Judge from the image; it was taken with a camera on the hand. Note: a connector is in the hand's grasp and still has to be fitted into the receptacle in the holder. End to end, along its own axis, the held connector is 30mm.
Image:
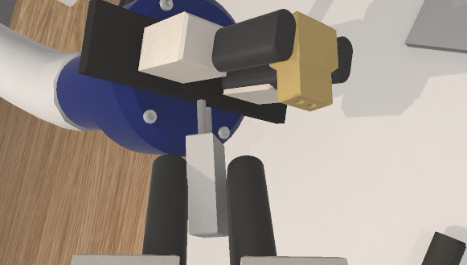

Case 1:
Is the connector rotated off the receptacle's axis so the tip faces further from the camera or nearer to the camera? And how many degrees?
Further, 1°
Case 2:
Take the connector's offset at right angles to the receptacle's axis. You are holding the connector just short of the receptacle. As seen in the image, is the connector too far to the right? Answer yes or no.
No
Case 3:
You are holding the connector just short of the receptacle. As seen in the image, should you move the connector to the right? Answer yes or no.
Yes
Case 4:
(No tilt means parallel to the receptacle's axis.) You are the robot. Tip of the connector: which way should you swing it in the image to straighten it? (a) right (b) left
a
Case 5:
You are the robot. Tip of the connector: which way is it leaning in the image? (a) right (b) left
b
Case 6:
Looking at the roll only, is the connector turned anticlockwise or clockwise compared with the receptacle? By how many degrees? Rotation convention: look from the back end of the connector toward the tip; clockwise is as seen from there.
Clockwise, 38°
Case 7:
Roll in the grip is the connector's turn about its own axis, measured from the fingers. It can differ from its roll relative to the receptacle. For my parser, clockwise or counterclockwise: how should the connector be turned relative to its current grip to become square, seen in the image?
clockwise
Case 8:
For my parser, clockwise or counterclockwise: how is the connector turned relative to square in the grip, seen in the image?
counterclockwise
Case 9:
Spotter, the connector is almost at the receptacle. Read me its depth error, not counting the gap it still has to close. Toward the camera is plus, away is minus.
+22.9 mm
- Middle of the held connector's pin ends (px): [204, 104]
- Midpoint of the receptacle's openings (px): [305, 103]
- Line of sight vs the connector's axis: 69°
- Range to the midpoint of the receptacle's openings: 12.8 cm
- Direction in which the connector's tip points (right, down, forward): [-0.04, -0.97, 0.24]
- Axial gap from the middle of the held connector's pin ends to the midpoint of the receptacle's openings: 7.4 mm
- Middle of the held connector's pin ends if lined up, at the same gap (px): [306, 129]
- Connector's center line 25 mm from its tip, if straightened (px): [203, 213]
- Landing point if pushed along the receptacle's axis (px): [204, 74]
